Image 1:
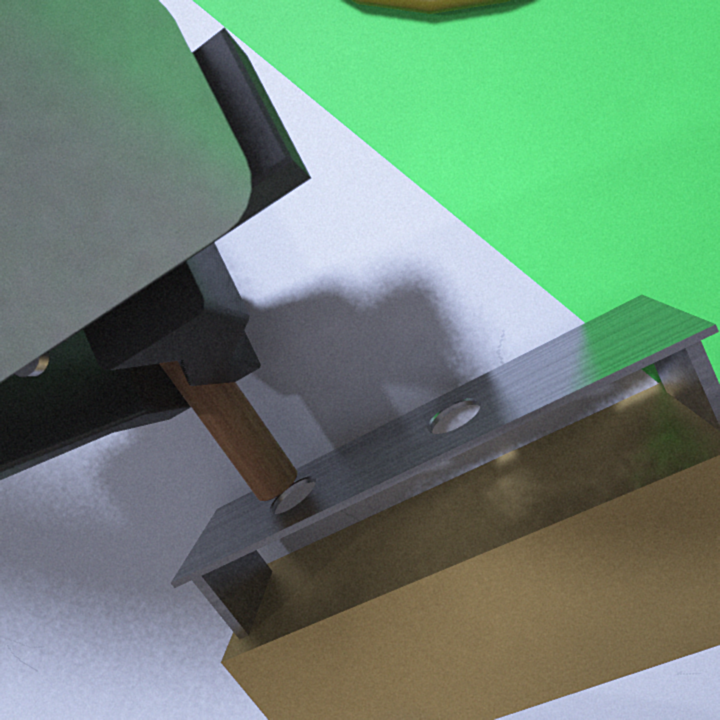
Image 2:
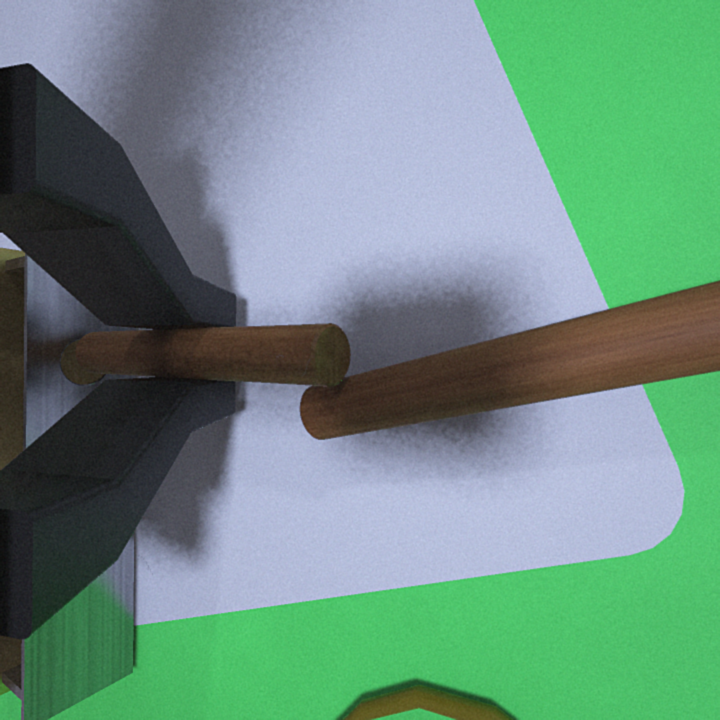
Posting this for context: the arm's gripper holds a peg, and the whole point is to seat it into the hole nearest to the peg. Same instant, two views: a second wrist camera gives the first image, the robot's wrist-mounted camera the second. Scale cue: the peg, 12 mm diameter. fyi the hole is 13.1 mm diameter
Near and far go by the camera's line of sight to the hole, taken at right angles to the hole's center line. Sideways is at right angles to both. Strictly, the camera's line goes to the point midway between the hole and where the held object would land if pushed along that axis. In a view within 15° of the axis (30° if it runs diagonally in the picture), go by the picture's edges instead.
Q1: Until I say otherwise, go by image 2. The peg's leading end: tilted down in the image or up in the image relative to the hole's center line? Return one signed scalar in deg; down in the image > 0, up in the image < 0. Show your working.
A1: Leading end at [96, 352]
50 mm back along its center line: [208, 353]
If it were straight, that would be at [208, 353]
The difference has a component of 0.0 px up in the image
At about 4.35 px/mm, that's 0.0 / 4.35 = 0.0 mm
Its tail end leans asin(0.0 / 50) = 0° that way
Final answer: 0

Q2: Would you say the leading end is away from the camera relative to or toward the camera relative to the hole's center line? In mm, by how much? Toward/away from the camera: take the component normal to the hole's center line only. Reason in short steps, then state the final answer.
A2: Image 2: leading end at [96, 352], hole at [85, 362]
Image 1: leading end at [279, 486], hole at [292, 494]
Let g be the gap along the axis, d the offset away from image 2's camera, and s the offset downward in image 2
s ≈ -2.8 mm
In image 2 it looks 2.5 mm out along the axis: 0.44 g + 0.9 d + 0.02 s = 2.5
In image 1 it looks 3.8 mm out along the axis: 0.93 g + 0.31 d - 0.18 s = 3.8
Solving: g = 3.1 mm, d = 1.3 mm
Final answer: Away, 1.3 mm
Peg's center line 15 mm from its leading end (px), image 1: [246, 440]
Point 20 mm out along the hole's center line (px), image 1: [248, 431]
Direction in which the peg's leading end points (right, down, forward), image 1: [0.51, 0.83, 0.22]
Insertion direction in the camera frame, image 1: [0.51, 0.83, 0.22]
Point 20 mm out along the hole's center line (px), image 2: [123, 363]
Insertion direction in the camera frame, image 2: [-0.82, -0.01, 0.57]
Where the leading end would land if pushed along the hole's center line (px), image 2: [91, 352]
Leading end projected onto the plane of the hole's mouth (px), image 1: [285, 495]

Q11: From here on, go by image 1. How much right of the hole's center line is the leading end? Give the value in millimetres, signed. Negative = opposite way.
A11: -1.6

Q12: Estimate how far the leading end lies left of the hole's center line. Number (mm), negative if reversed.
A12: 1.6
